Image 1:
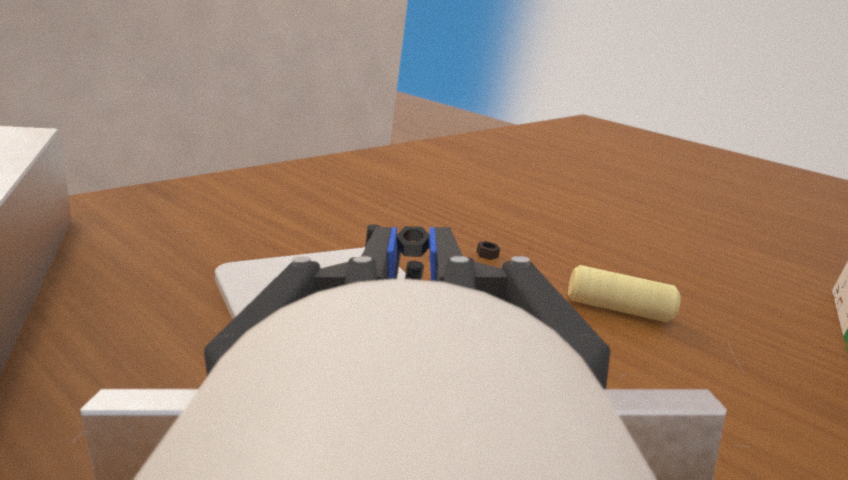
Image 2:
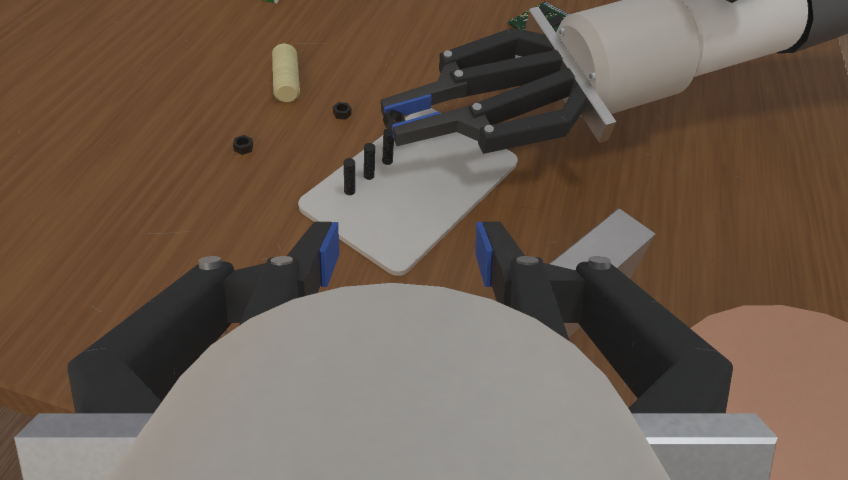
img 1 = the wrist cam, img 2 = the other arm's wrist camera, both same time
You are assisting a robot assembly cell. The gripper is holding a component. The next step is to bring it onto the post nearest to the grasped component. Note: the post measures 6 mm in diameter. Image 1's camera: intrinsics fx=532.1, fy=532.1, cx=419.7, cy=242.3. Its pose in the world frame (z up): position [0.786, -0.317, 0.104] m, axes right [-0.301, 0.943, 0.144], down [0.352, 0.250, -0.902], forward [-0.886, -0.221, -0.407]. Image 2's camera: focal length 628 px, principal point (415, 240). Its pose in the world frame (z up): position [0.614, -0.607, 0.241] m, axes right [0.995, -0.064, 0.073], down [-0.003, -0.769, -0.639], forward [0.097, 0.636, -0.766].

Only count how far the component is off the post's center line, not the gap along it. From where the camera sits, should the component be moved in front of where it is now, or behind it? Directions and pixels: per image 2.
behind

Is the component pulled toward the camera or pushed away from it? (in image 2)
pulled

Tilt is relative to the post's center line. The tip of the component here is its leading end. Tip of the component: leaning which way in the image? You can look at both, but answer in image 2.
Left

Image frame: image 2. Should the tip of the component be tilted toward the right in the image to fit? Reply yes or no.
yes

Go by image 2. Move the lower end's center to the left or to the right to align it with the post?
Left

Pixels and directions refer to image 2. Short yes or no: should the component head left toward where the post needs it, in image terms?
Yes
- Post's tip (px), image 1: (415, 264)
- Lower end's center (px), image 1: (413, 247)
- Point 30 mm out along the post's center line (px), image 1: (429, 178)
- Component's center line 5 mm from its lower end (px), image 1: (413, 235)
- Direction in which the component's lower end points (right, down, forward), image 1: [0.00, 0.78, 0.63]
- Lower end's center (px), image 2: (392, 124)
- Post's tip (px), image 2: (389, 131)
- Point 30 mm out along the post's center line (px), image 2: (391, 83)
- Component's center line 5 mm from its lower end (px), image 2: (395, 117)
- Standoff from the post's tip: 0.006 m
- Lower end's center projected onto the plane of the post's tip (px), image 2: (391, 133)
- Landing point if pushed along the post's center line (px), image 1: (410, 264)
